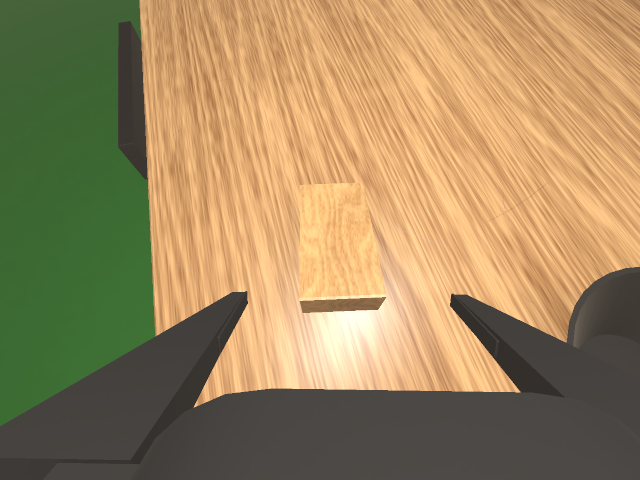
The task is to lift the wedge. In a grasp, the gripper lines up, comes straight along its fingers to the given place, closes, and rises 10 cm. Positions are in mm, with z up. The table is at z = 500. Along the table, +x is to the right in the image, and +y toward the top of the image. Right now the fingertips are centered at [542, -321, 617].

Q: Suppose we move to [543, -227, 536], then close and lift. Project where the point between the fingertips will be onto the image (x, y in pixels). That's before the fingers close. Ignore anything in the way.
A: [337, 206]

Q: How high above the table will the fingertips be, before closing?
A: 36 mm

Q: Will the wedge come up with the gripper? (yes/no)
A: no

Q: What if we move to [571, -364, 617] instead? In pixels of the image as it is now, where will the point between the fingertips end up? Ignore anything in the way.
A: [441, 423]

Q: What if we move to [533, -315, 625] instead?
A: [327, 278]
